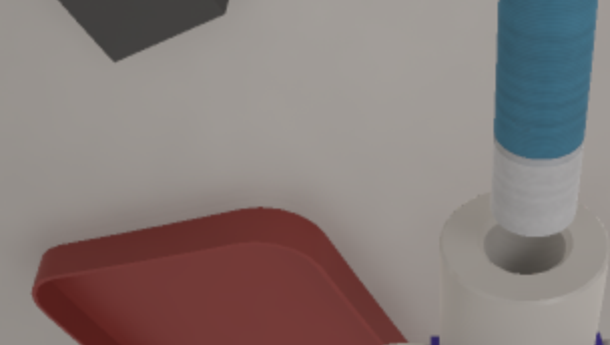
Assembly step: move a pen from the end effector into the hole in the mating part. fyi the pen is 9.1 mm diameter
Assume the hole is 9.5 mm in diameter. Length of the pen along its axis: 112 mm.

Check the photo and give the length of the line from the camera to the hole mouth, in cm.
10.4 cm
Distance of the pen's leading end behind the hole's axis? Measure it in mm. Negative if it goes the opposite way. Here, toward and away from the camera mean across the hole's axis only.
-3.3
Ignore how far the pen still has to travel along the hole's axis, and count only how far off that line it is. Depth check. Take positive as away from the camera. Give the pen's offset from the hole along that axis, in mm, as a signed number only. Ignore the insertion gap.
-3.3
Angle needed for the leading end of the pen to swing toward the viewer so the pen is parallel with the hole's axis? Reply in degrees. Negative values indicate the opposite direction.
0
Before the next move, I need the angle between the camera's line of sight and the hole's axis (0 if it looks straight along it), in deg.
46
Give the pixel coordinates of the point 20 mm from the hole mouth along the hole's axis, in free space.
[535, 98]
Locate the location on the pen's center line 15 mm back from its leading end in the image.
[541, 99]
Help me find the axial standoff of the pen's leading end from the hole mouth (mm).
7.2
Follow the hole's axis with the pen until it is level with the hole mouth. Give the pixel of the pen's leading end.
[529, 261]
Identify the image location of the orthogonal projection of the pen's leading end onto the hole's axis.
[528, 194]
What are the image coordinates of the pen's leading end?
[532, 214]
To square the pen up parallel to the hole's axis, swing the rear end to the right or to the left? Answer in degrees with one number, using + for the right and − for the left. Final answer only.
0
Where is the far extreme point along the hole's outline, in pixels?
[527, 213]
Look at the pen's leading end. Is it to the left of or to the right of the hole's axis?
right
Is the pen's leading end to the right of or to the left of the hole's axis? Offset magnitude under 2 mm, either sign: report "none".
none
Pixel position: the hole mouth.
[525, 240]
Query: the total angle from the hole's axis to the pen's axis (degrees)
0
